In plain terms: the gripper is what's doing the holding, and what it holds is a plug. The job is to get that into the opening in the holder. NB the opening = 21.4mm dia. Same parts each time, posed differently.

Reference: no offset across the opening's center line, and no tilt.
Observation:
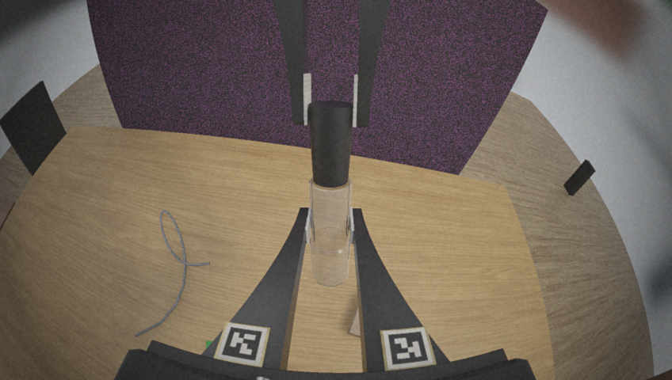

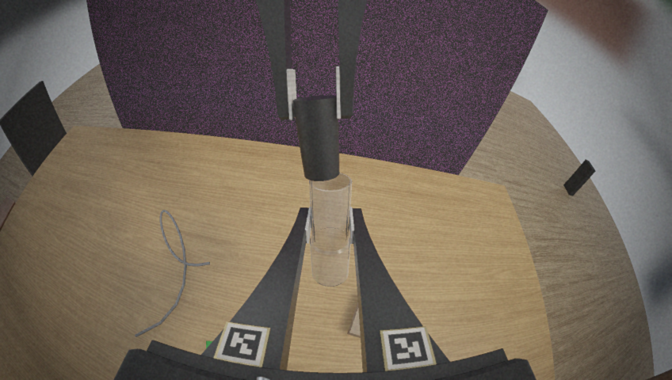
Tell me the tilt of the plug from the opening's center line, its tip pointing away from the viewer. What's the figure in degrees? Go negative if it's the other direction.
-3
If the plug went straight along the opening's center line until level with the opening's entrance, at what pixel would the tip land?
(322, 179)

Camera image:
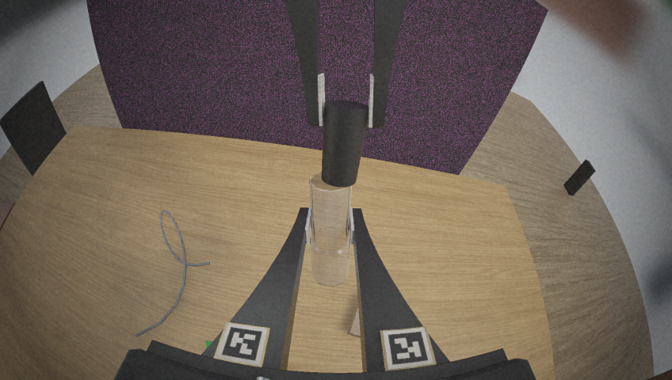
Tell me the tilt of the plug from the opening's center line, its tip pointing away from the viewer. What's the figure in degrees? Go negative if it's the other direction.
1
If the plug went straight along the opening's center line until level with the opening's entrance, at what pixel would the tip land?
(338, 180)

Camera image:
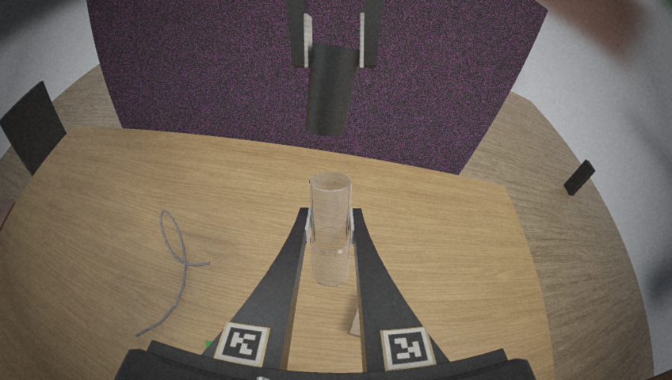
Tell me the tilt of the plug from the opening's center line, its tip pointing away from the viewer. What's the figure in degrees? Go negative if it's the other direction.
4
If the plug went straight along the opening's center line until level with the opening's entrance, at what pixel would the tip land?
(324, 182)

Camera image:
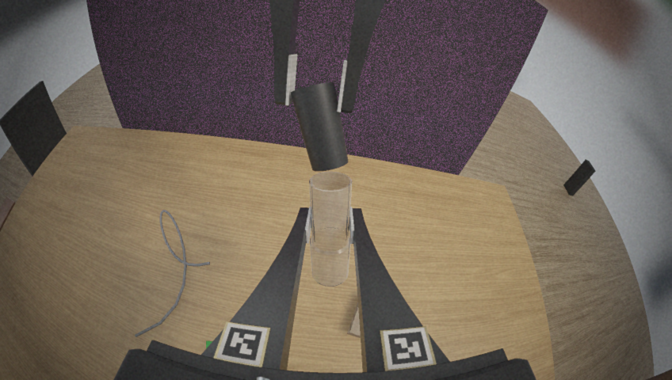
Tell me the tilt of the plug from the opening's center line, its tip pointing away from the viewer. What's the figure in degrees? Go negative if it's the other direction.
-10
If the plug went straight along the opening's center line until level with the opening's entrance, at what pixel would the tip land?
(330, 182)

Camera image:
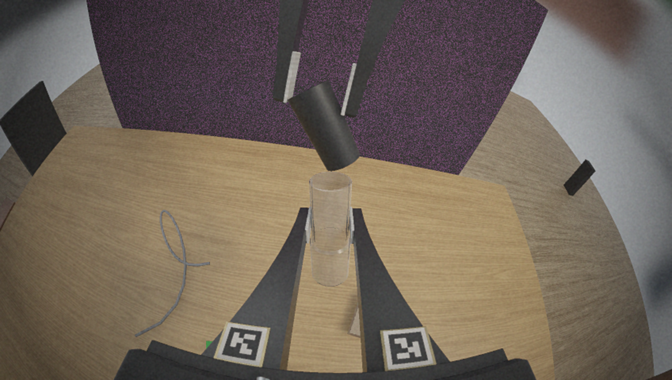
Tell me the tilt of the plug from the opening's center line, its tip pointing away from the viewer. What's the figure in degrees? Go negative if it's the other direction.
-2
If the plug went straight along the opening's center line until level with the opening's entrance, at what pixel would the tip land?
(342, 181)

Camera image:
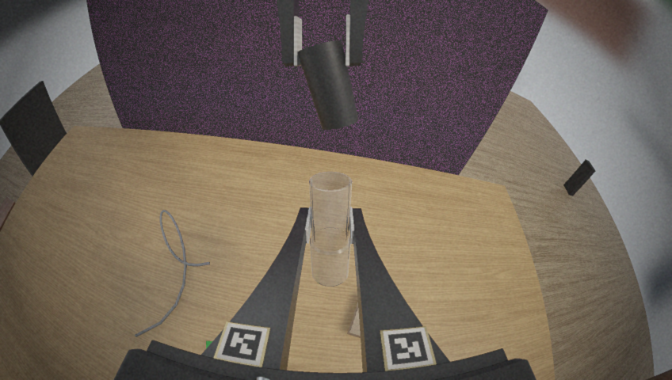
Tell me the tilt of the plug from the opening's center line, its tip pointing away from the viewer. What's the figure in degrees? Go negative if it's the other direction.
-1
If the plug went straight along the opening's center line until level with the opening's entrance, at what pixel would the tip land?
(338, 177)

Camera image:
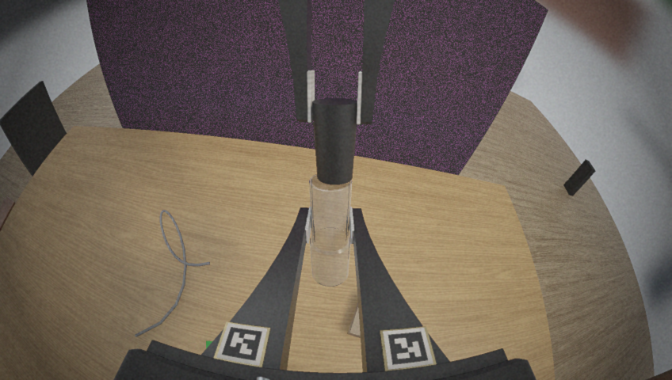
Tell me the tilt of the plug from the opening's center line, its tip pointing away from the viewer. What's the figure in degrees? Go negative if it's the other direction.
0
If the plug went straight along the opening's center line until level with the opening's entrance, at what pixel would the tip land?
(334, 180)
